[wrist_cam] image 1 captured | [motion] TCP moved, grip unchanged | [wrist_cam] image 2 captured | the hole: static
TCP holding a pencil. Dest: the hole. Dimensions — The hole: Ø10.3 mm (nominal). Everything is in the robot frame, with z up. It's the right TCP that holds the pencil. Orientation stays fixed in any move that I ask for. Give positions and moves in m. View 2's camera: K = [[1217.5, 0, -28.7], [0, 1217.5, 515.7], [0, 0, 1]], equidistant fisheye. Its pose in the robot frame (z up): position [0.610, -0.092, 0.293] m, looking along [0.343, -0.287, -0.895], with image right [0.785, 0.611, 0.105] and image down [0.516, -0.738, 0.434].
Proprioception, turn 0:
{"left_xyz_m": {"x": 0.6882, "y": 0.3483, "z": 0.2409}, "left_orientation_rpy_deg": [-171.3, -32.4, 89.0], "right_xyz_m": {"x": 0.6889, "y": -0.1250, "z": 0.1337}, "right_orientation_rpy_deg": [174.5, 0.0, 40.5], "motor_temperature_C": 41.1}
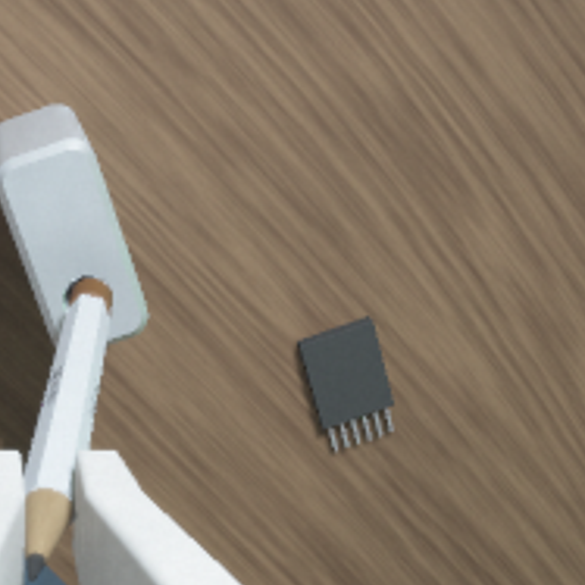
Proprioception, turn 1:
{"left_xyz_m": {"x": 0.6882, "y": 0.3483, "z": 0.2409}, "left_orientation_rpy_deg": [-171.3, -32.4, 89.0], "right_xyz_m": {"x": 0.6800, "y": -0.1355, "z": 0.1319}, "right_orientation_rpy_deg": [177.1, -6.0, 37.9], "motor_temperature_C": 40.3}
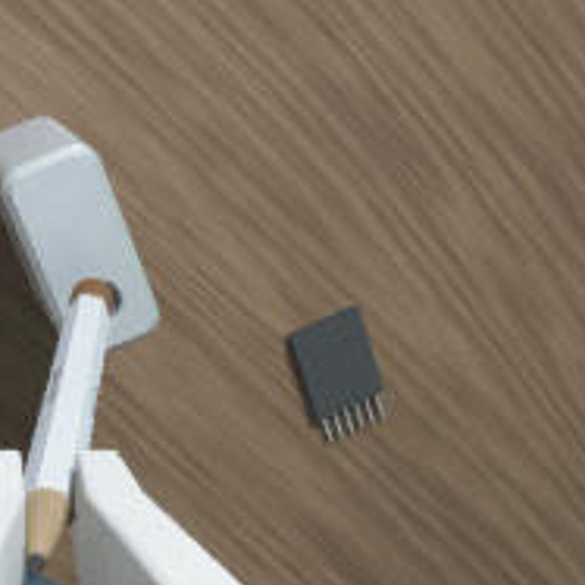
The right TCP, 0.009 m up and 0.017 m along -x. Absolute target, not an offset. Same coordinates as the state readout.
{"x": 0.6630, "y": -0.1355, "z": 0.1409}
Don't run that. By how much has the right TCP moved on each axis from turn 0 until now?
{"x": -0.0089, "y": -0.0105, "z": -0.0018}
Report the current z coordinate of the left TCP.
0.2409
